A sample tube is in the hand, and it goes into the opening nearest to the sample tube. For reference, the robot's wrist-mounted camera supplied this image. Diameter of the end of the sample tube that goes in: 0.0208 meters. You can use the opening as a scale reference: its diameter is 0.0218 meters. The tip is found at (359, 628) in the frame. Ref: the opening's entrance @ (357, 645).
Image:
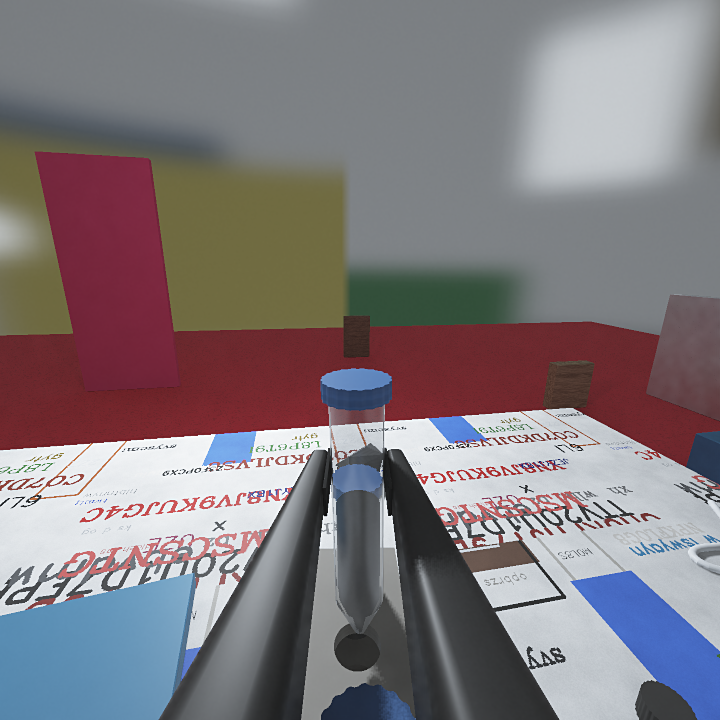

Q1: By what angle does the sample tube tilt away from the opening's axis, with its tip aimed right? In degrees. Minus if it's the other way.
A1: 1.2
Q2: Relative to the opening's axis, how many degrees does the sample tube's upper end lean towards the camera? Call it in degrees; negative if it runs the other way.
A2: -0.9
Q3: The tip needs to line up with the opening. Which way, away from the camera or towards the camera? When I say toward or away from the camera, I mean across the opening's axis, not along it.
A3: Away
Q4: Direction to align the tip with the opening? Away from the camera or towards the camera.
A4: Away
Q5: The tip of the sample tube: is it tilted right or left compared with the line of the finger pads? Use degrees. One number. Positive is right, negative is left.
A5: 0.5
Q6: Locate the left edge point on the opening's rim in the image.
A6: (333, 644)
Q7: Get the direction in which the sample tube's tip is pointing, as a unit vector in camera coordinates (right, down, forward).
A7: [0.01, 0.97, 0.25]
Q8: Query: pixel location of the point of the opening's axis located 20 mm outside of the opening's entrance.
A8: (357, 611)
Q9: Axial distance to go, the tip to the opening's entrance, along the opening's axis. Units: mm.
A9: 12.2 mm
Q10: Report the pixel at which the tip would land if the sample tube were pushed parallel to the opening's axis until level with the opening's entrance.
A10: (359, 648)
